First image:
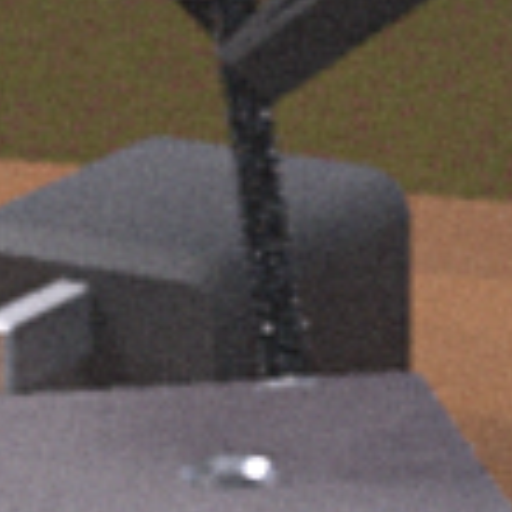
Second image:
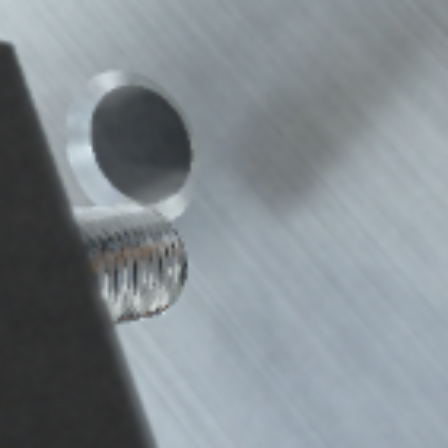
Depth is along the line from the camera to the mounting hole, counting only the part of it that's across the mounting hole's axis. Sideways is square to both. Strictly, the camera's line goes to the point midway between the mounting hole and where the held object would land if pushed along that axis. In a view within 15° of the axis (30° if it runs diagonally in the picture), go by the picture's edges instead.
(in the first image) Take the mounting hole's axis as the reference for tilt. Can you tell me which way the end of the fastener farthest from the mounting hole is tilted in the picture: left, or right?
Left
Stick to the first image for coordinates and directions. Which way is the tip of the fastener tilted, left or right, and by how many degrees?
Right, 7.7 degrees
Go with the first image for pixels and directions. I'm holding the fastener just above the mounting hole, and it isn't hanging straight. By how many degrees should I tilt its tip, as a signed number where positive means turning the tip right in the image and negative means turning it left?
-7.7°
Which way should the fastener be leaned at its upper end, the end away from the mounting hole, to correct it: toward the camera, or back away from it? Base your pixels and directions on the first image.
Toward the camera
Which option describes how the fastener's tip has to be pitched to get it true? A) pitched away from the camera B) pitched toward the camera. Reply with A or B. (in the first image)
A
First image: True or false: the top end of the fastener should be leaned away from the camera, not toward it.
False
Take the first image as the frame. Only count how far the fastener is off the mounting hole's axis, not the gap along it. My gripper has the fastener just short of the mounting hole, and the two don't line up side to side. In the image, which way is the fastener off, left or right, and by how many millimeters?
Right, 6 mm
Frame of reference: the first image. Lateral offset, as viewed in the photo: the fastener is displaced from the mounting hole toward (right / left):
Right
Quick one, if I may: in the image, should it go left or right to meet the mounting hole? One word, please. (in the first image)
left
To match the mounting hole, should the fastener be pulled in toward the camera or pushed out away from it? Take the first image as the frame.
Pulled in
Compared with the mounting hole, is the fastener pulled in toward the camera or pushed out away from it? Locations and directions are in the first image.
Pushed out
